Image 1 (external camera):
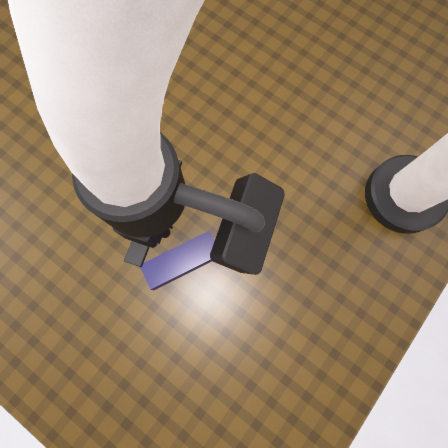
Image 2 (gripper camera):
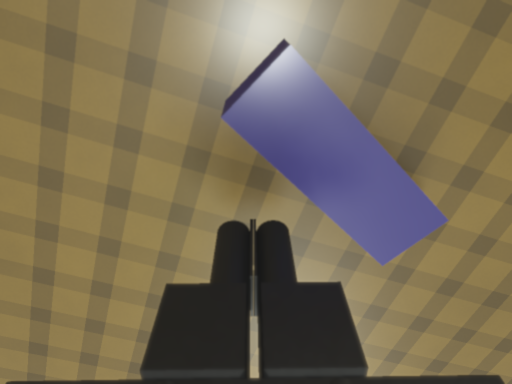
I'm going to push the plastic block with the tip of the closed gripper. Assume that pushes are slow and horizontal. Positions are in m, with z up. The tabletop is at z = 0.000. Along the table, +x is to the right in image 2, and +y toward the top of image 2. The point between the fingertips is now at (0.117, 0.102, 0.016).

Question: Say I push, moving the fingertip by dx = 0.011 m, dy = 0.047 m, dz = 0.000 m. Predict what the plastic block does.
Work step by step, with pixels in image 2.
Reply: The push goes from (253, 237) to (287, 115).
In image 2, it goes mostly up.
The center of mass is at (336, 160). Projected to the push's height, it's at (340, 166).
The push's line passes left of the center of mass.
Pushing up, left of the center of mass, turns it clockwise.
Answer: It slides, and turns clockwise by about 30° (seen from above).
